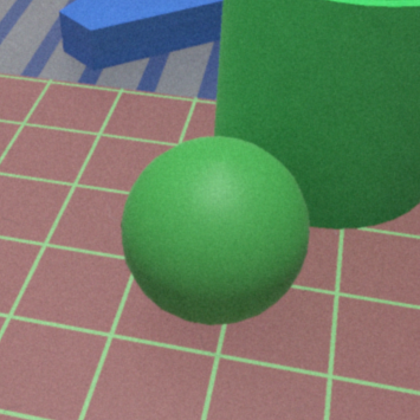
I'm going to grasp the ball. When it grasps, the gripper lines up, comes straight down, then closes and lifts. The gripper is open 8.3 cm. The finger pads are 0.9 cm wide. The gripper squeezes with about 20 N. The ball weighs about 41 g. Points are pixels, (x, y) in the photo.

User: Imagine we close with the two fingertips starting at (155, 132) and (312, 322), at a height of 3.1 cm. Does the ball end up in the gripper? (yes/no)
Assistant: yes
